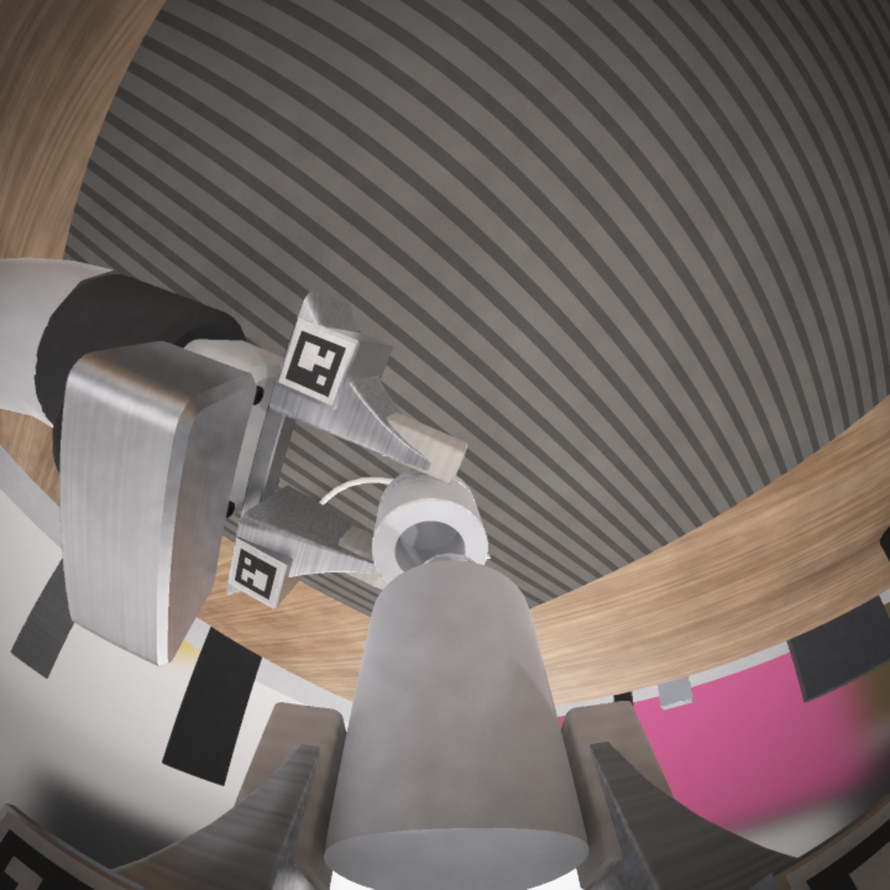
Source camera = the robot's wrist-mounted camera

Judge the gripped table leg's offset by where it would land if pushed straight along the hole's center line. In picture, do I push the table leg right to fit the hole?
No

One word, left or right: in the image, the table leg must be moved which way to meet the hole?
left

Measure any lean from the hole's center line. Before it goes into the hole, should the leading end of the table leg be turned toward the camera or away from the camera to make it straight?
toward
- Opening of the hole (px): (430, 552)
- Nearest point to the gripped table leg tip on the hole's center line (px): (432, 578)

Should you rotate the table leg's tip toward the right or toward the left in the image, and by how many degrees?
Toward the left, 3.6°

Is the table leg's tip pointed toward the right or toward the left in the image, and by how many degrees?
Toward the right, 3.6°

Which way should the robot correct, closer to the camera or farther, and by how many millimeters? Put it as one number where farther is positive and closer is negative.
-2 mm

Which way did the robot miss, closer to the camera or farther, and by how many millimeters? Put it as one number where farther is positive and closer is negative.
+2 mm
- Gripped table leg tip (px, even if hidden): (449, 582)
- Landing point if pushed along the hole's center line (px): (446, 557)
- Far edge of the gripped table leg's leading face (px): (452, 609)
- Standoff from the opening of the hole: 11 mm
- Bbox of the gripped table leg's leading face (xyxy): [416, 554, 483, 609]
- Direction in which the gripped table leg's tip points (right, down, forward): [0.00, -0.24, 0.97]
